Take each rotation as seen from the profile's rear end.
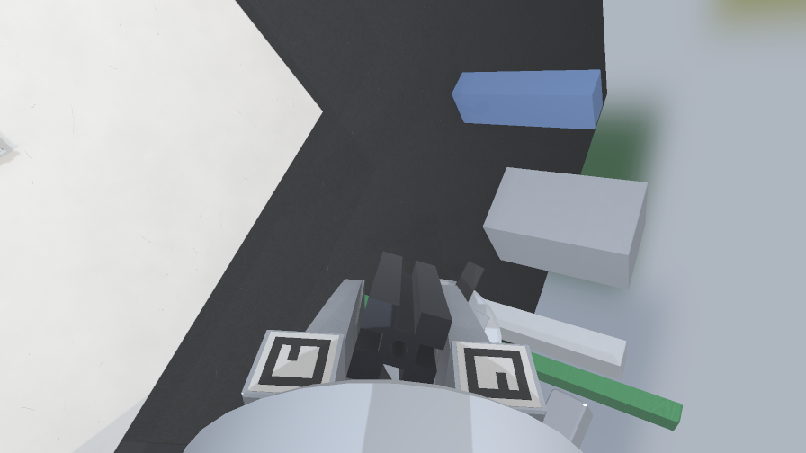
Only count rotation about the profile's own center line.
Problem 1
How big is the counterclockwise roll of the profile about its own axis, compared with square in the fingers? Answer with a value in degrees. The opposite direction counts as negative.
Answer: -13
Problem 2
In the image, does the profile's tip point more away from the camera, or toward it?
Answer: away
